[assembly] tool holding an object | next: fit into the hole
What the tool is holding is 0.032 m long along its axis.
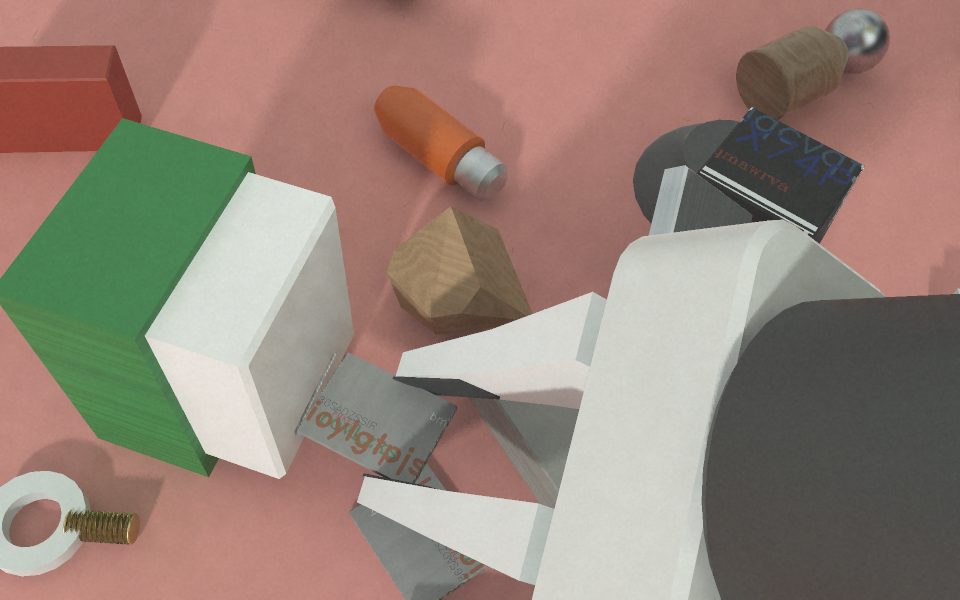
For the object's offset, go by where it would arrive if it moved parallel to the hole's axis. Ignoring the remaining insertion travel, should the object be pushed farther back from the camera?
Yes.

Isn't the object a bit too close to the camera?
Yes

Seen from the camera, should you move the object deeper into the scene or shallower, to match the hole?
Deeper

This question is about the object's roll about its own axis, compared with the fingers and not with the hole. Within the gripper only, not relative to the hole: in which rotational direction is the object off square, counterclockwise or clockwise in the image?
Clockwise

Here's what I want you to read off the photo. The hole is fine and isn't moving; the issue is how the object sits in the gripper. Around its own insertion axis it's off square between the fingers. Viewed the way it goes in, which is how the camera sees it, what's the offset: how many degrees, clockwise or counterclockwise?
14 degrees clockwise

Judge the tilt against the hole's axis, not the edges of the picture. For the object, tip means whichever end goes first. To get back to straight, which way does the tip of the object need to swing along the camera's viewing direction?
Toward the camera

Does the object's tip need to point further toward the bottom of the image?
Yes

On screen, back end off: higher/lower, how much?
Lower, 8°

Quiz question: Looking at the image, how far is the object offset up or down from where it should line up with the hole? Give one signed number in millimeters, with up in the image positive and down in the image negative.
+0.7 mm

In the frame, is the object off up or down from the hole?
up

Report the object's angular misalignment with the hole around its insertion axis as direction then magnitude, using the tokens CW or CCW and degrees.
CCW 3

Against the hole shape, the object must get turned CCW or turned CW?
CW

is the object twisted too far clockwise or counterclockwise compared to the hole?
counterclockwise
